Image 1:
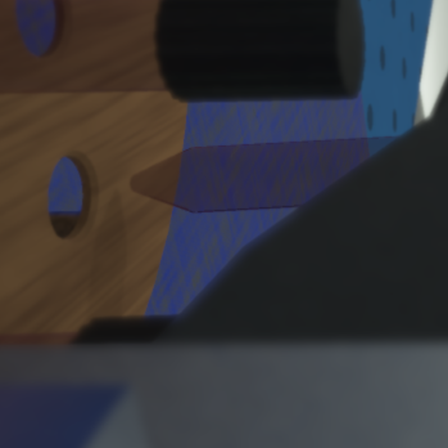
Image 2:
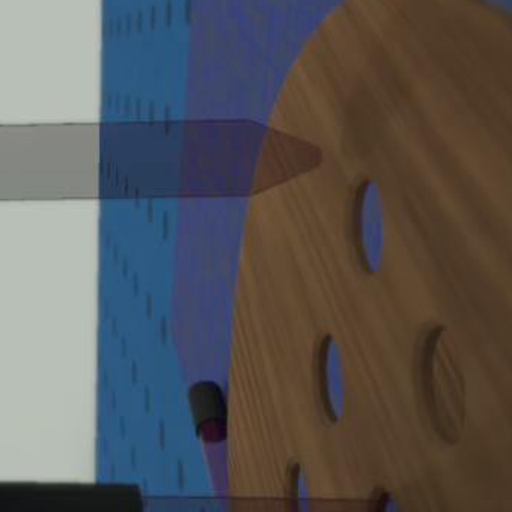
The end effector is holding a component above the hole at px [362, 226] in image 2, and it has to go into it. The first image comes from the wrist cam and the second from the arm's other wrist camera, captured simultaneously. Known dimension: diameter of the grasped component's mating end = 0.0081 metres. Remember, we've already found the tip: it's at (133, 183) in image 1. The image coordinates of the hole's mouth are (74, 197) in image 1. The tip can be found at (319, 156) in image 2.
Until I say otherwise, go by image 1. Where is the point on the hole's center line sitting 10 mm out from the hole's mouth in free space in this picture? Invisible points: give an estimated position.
(165, 195)

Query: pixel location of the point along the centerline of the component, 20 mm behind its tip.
(298, 174)

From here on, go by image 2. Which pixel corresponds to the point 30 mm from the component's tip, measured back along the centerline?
(32, 162)

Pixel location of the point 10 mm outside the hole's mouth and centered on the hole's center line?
(259, 224)

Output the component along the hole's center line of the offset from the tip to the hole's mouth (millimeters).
1.9 mm

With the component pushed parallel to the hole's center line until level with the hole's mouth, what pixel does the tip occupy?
(338, 156)

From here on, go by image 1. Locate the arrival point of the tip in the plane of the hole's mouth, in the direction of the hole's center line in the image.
(117, 183)

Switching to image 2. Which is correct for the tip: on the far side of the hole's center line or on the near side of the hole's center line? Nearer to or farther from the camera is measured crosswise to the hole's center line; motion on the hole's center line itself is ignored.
Far side

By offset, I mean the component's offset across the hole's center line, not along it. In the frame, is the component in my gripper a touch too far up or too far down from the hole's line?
up

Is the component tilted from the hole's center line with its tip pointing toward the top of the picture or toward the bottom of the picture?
Up

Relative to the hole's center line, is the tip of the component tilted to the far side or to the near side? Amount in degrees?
Near side, 1°
